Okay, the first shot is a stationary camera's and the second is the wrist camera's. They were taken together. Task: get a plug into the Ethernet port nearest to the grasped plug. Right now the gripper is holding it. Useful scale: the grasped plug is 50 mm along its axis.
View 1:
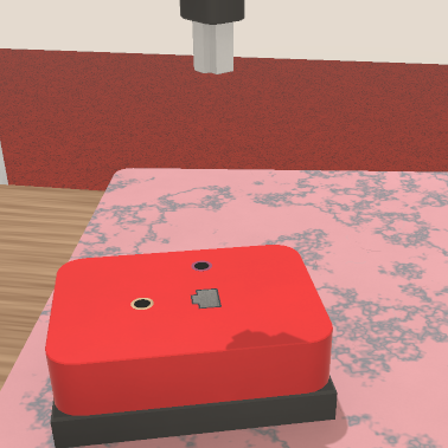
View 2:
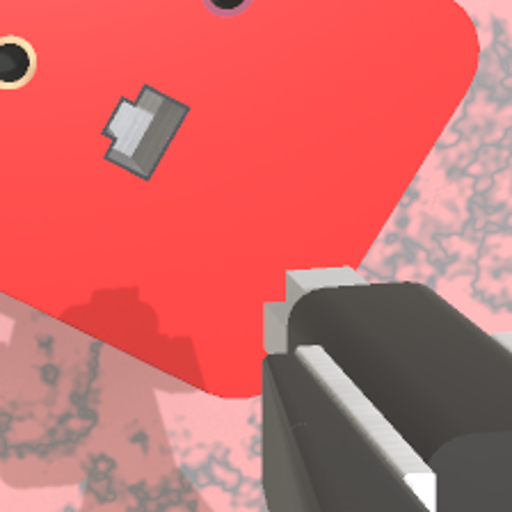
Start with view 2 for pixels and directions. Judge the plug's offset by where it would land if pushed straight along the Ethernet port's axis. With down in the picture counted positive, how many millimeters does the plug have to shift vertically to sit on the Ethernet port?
-3.5 mm

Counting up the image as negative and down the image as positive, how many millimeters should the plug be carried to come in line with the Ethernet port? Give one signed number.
-3.5 mm

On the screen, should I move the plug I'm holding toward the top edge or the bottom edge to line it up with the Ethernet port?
top

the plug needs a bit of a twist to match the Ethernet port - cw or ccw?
cw

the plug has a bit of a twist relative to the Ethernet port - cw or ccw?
ccw

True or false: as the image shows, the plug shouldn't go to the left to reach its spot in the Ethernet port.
False

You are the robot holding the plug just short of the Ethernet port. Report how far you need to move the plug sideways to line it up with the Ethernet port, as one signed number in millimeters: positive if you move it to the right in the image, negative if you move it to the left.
-2.5 mm
